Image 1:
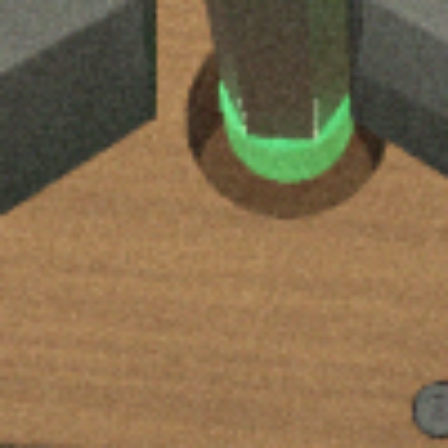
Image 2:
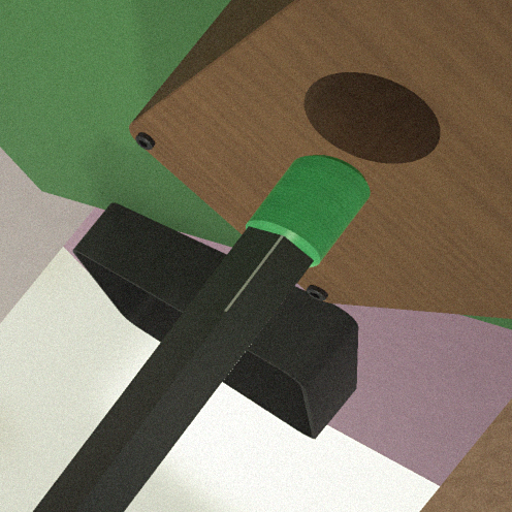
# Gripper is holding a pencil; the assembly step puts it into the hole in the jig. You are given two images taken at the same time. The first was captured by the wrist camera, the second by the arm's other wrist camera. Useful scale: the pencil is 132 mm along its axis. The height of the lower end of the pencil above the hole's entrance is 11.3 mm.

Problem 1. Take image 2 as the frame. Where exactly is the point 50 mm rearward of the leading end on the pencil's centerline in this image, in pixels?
(119, 457)

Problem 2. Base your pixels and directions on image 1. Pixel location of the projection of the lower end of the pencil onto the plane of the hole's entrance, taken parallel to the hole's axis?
(287, 152)

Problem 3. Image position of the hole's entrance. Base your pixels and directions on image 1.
(288, 117)

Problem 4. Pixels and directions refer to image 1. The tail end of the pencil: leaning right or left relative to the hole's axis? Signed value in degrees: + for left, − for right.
2

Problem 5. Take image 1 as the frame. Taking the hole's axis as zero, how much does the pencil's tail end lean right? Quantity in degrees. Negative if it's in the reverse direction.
-2

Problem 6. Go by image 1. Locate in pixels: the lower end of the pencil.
(289, 122)

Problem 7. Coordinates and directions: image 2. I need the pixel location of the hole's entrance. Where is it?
(366, 120)

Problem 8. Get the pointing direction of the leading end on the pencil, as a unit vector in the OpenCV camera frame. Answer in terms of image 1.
[-0.05, 0.32, 0.94]

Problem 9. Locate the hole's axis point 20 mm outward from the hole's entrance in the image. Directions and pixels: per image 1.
(292, 58)

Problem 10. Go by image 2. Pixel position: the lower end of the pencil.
(333, 175)

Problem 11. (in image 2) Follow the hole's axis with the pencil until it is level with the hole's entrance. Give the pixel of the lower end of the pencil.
(383, 113)

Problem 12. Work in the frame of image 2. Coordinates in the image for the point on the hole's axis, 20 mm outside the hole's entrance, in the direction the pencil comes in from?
(281, 225)

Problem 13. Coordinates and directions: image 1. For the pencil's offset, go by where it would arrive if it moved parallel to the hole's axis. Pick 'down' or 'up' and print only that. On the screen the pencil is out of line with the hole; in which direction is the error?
down

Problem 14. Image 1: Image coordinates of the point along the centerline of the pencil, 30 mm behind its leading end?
(280, 24)

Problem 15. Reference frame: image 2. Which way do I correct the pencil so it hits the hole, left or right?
left

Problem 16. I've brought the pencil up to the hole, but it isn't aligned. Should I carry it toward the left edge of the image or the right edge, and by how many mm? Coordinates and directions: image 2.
The left edge, 1 mm
